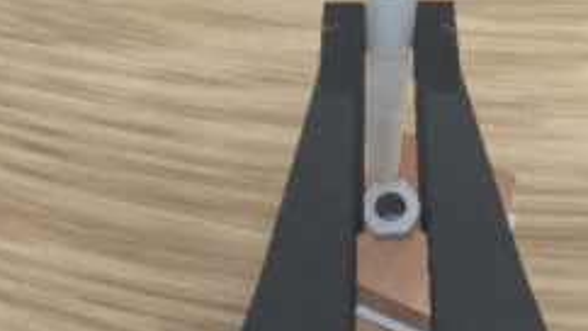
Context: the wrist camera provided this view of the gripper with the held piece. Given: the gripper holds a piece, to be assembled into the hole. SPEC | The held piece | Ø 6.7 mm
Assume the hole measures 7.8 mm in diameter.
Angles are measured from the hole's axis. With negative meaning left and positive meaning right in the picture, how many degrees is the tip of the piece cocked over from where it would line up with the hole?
-5°
